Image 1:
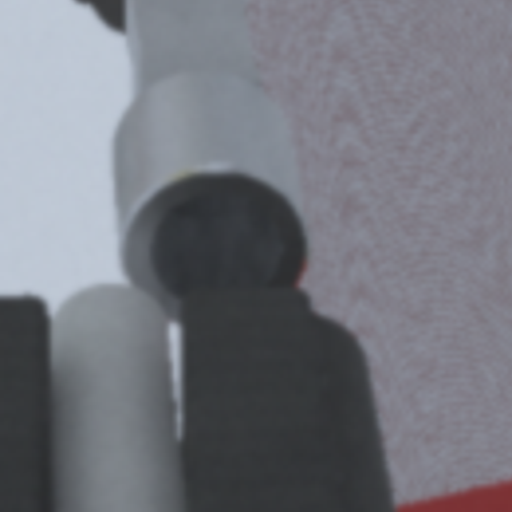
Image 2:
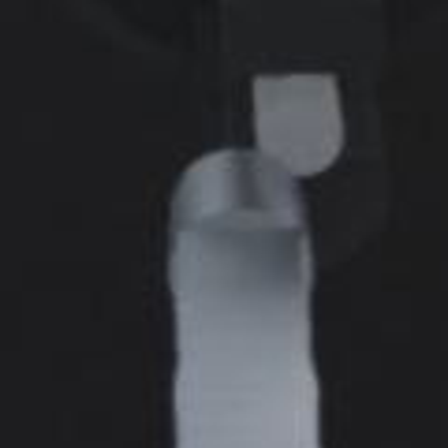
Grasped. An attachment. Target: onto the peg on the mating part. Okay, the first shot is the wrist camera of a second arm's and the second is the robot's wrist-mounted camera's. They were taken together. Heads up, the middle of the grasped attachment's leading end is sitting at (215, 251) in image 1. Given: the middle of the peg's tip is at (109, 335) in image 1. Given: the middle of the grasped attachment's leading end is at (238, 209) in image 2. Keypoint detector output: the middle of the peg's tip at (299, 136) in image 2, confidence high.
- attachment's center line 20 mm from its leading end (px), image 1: (193, 97)
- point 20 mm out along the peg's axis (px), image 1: (99, 173)
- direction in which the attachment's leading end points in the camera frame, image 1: [0.05, 0.35, -0.94]
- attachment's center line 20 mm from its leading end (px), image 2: (242, 315)
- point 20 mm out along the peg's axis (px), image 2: (310, 236)
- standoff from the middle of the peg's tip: 0.1 mm
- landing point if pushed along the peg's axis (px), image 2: (238, 208)
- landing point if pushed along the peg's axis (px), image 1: (215, 252)

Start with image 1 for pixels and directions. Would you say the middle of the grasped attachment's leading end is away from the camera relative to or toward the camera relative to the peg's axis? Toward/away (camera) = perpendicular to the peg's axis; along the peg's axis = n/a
toward

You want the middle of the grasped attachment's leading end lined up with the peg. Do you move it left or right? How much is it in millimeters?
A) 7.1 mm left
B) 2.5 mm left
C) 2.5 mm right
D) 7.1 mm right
A

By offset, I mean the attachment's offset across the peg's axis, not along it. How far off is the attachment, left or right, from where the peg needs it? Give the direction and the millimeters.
7.1 mm right
